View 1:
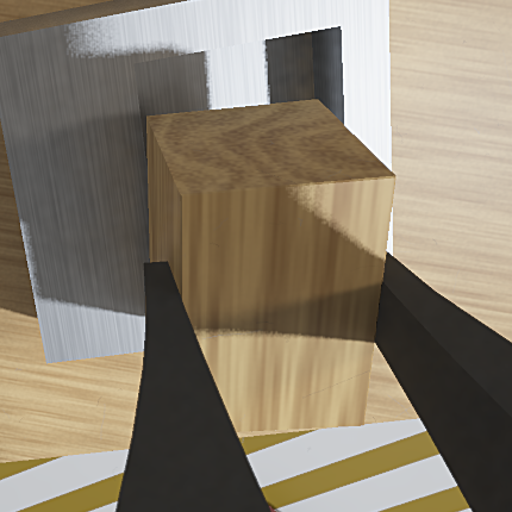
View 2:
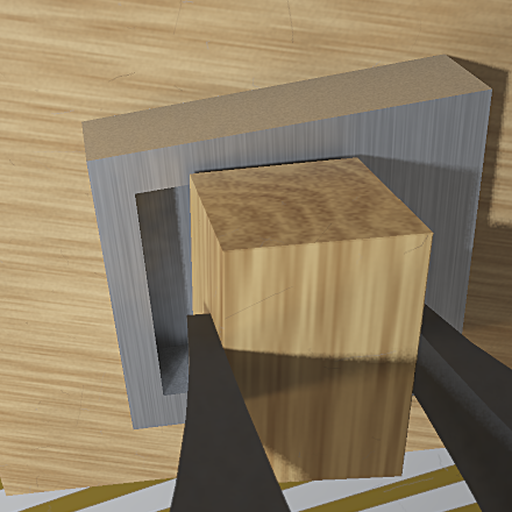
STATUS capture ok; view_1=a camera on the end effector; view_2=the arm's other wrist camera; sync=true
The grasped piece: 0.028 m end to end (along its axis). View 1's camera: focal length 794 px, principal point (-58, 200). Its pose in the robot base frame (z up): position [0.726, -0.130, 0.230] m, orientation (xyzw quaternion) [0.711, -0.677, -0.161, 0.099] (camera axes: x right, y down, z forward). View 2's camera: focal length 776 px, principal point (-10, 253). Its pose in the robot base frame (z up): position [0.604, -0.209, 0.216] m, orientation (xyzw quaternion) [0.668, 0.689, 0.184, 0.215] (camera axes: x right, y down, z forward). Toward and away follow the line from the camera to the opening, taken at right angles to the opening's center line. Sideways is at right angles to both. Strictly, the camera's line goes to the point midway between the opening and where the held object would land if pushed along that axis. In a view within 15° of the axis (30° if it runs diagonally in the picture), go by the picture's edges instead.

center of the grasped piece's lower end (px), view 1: (227, 220)
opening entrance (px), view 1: (246, 180)
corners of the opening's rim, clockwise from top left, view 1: (133, 63), (341, 25), (350, 288), (165, 312)
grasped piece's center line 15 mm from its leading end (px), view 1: (252, 268)
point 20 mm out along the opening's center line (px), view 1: (283, 227)
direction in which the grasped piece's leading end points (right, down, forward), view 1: [0.07, -0.45, 0.89]
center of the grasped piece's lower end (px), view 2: (269, 275)
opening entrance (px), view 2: (239, 290)
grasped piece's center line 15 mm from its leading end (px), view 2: (293, 322)
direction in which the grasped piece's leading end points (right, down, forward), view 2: [0.07, -0.45, 0.89]
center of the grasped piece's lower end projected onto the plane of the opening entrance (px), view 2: (263, 263)
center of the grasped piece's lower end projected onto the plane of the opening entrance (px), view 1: (222, 211)
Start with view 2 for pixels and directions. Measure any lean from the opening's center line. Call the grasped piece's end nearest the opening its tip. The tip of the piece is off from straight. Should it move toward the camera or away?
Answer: toward
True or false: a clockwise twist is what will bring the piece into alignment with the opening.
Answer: False
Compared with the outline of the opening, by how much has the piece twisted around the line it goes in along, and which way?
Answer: Clockwise, 5°.
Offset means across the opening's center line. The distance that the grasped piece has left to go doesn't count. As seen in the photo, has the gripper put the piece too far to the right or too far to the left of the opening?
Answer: It has put it too far to the right.
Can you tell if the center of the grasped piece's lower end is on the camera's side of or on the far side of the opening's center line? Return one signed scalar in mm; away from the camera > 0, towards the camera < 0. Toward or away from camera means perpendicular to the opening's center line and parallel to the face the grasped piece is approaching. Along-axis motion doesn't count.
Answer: -3.7
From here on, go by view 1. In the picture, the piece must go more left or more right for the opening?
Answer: More right
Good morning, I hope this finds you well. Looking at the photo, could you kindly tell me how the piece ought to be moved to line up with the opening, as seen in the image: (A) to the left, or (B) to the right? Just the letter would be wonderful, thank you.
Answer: B
